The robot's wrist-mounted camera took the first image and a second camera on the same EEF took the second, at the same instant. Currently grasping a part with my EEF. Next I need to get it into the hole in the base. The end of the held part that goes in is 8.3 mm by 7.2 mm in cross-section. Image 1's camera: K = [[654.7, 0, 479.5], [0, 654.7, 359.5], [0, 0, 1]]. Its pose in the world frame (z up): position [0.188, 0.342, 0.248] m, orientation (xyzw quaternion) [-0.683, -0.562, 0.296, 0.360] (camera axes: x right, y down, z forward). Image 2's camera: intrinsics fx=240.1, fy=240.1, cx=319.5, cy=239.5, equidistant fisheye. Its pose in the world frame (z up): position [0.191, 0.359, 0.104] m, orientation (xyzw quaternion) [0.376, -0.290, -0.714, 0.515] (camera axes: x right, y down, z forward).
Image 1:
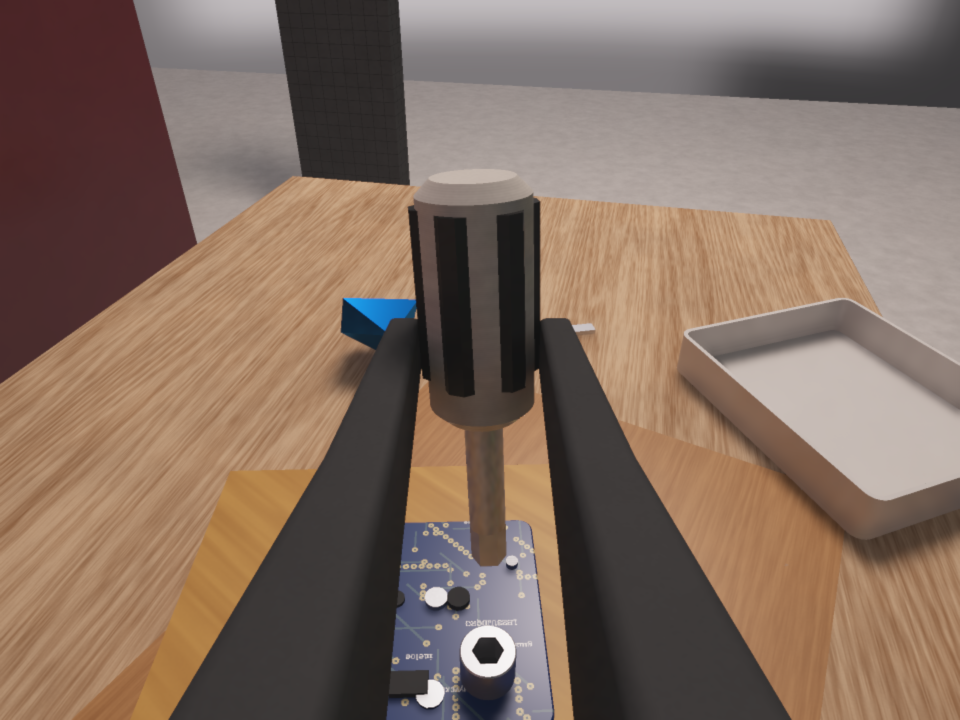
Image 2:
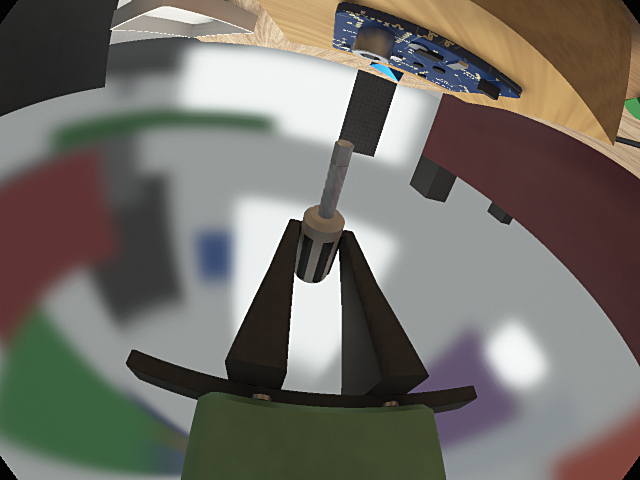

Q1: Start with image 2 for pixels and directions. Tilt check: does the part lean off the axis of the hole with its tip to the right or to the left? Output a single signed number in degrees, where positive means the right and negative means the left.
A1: -1
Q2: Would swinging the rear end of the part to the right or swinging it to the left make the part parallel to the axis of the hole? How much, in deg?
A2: 1° left
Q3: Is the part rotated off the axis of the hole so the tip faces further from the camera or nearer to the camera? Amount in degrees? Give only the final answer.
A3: 10° nearer
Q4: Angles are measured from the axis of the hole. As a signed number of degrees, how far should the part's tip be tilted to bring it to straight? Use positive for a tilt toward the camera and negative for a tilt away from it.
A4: -10°
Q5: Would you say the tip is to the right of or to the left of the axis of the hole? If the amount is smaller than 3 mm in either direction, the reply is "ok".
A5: ok
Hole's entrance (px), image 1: (488, 650)
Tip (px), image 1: (489, 557)
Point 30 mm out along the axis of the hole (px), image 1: (488, 580)
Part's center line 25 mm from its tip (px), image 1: (485, 469)
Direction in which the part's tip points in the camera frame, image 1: [0.04, 0.91, 0.42]
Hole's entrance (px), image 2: (370, 56)
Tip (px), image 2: (345, 142)
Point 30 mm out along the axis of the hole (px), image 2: (350, 123)
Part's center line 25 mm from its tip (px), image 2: (332, 190)
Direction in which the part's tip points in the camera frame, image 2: [0.20, -0.70, -0.68]
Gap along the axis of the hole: 39 mm
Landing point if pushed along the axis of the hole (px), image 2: (370, 56)
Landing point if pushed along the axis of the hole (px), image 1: (488, 650)
